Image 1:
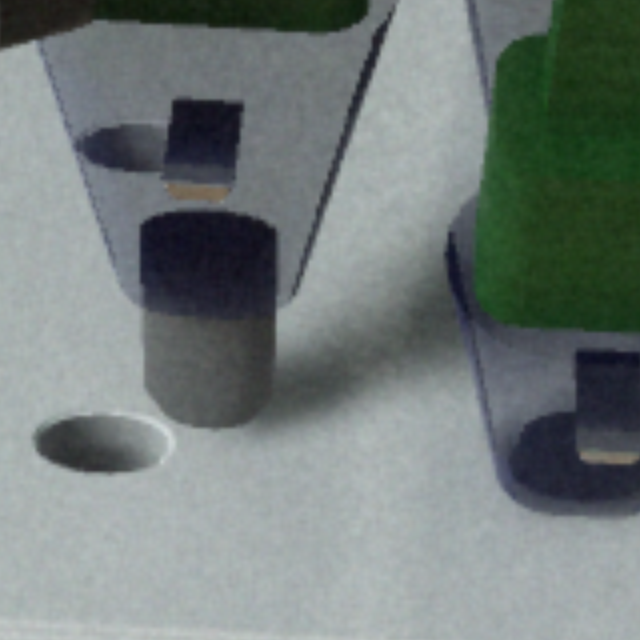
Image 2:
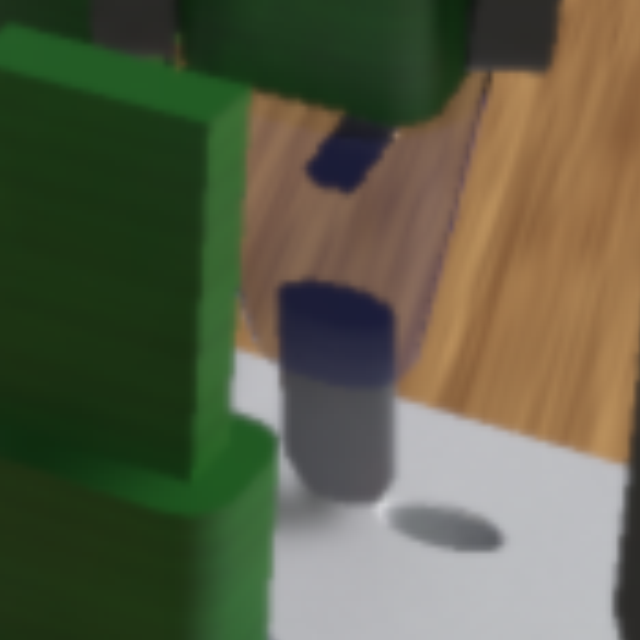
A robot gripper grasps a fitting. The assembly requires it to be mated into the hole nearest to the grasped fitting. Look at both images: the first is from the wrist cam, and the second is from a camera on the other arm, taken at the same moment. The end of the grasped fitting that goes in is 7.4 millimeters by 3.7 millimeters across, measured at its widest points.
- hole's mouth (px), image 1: (104, 440)
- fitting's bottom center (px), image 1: (209, 411)
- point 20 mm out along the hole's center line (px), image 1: (76, 234)
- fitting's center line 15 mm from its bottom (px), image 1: (208, 221)
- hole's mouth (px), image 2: (440, 524)
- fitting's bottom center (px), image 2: (340, 486)
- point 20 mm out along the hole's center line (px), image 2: (467, 233)
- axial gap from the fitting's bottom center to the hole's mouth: 1.5 mm
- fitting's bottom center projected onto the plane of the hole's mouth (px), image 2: (339, 507)
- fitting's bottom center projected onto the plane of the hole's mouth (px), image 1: (209, 425)
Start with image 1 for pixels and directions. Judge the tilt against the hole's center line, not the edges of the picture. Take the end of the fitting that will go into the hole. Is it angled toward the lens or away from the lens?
Toward the lens
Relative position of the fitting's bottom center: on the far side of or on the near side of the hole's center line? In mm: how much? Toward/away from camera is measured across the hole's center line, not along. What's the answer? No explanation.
0.4 mm to the far side
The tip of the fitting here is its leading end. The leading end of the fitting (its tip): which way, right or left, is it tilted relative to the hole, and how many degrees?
Left, 2.3°
